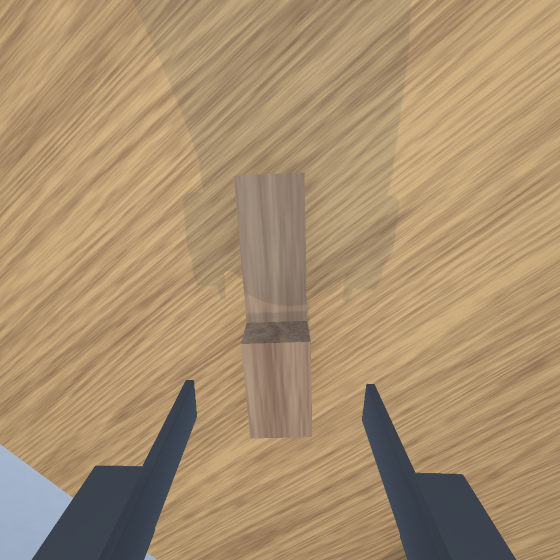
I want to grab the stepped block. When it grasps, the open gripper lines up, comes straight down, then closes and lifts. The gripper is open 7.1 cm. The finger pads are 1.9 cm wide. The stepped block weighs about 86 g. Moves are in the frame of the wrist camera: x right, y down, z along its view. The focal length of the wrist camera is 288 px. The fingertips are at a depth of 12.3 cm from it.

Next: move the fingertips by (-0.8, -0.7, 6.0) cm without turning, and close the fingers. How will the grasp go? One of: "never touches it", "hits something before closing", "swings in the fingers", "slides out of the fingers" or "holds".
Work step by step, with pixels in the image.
Open fingertips: (211, 348) and (323, 350)
Their height above the table: 2.4 cm
Way in: clear.
The fingers overlap it by 1.4 cm from their tips.
Width at the pads: 4.1 cm
Once gripped, the pads press on it head-on.
Weight: about 86 g
Center of mass: (277, 342), 0.1 cm horizontally from the middle of where it's gripped
The pads can hold that.
Answer: holds

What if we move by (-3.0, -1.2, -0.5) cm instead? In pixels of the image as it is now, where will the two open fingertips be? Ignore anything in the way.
(119, 374) and (293, 377)

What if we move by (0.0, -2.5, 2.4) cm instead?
(210, 329) and (349, 331)
